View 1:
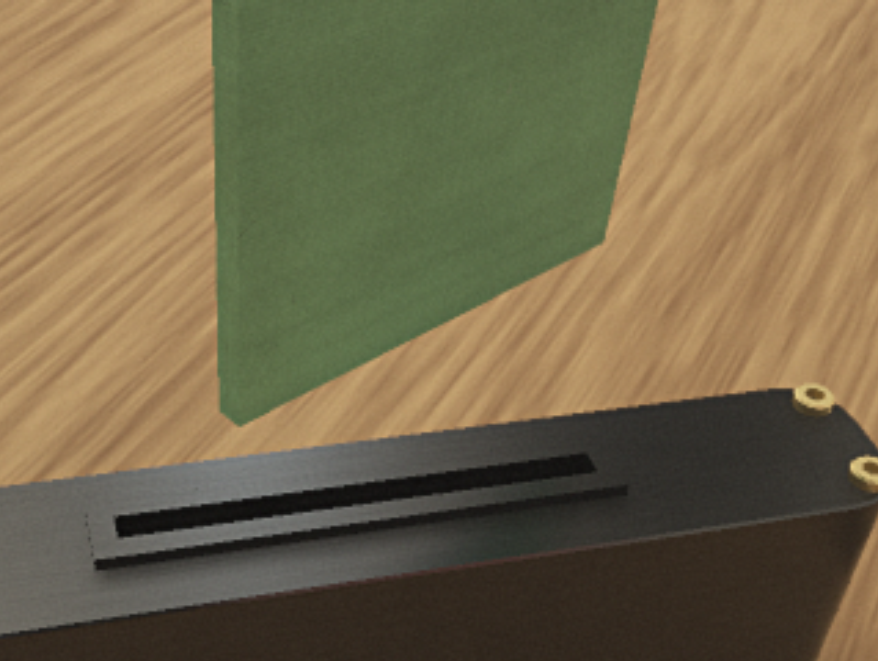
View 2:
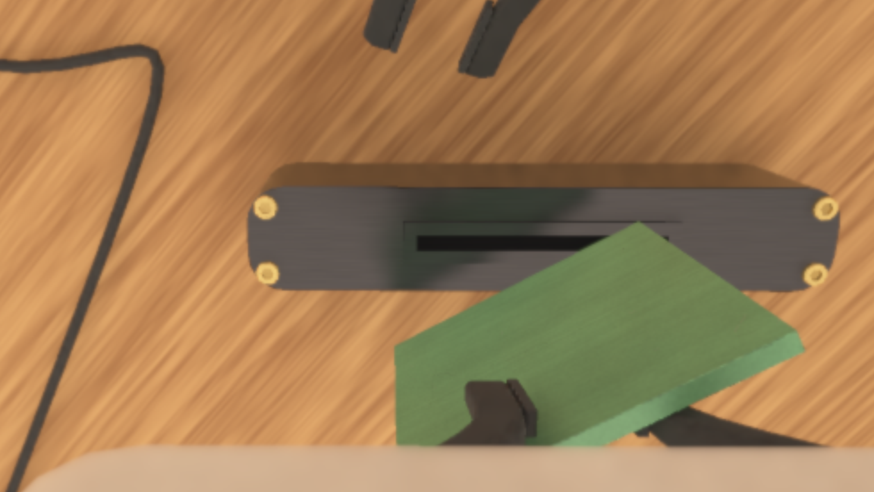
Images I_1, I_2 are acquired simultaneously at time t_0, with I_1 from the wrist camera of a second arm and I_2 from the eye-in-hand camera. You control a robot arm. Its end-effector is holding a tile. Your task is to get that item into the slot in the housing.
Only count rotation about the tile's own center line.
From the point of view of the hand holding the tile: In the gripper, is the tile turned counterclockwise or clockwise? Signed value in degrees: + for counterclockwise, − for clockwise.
+28.7
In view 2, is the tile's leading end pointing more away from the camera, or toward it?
away
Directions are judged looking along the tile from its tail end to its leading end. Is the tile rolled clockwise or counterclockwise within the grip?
counterclockwise
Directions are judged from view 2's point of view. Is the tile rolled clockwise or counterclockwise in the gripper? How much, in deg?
28.7° counterclockwise
